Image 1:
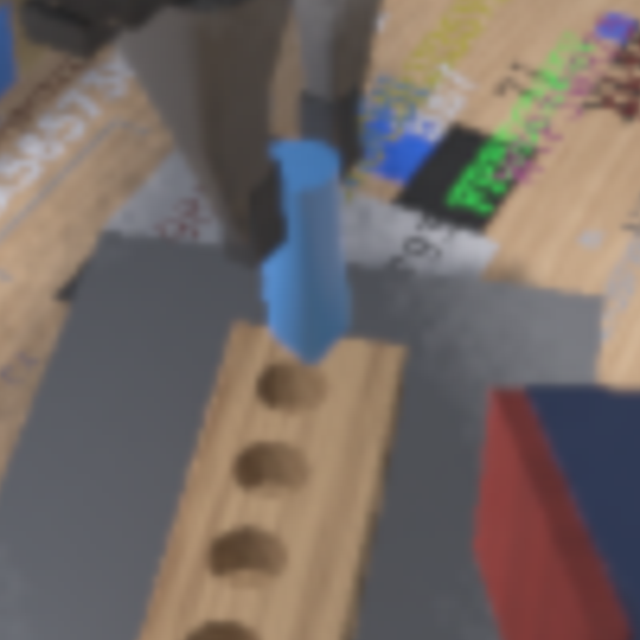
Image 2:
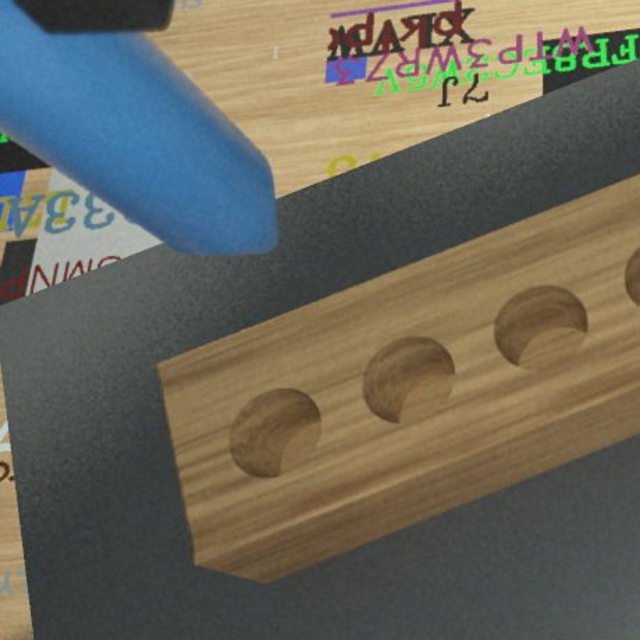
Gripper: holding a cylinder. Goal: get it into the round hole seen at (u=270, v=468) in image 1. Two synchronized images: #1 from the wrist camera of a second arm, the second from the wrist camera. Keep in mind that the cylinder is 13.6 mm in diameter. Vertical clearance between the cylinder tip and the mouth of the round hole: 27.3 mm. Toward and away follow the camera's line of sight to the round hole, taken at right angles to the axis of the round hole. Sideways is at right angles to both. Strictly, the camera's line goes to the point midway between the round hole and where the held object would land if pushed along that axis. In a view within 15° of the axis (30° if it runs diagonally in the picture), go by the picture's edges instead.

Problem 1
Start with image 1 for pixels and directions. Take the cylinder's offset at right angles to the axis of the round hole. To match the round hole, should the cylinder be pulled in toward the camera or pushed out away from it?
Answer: Pulled in
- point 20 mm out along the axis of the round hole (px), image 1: (271, 394)
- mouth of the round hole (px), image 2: (408, 379)
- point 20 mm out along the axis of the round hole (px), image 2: (337, 306)
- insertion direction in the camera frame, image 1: [0.02, 0.77, 0.64]
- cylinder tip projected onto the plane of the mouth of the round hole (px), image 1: (309, 460)

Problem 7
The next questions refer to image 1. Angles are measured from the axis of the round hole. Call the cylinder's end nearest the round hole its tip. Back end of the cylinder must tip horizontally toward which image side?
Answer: Right

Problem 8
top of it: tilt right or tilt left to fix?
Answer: right
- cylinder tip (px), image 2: (261, 237)
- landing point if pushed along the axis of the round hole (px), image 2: (375, 351)
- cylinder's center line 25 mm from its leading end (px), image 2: (59, 68)

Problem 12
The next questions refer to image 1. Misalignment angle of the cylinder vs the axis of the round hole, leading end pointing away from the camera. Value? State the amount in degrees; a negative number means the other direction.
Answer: -3
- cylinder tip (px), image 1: (312, 356)
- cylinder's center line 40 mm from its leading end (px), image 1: (296, 170)

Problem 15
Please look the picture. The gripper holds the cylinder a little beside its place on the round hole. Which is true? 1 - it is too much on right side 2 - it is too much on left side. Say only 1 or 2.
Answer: 1

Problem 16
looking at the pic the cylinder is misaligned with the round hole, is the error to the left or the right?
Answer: to the right

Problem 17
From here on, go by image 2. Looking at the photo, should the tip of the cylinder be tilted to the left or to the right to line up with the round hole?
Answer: To the left.

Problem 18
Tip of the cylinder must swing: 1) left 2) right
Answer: 1

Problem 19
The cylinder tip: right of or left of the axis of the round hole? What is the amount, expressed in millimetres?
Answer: left, 0.5 mm
